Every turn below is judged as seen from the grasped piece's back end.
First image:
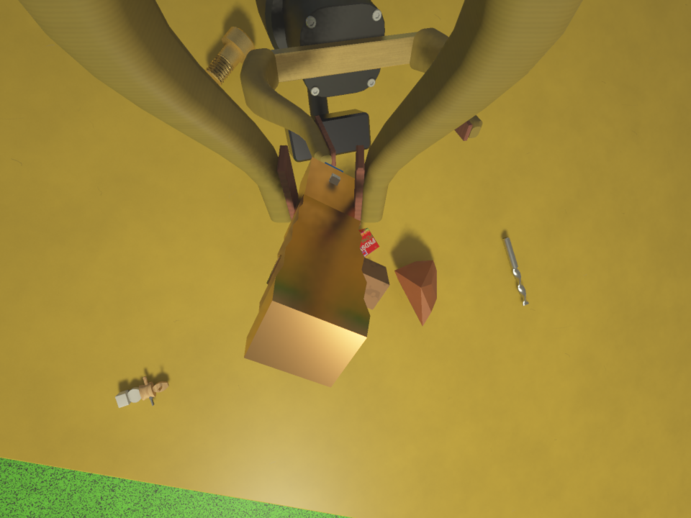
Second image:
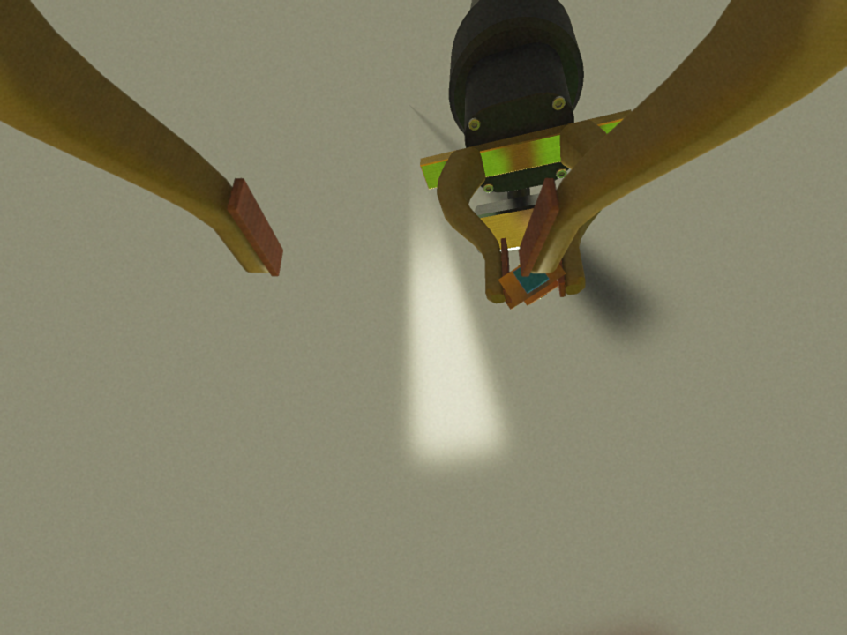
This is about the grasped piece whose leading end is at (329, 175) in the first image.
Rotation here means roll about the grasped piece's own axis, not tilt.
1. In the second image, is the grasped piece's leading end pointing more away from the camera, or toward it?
toward
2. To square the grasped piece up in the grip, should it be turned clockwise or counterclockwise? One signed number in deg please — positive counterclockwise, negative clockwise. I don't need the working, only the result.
27
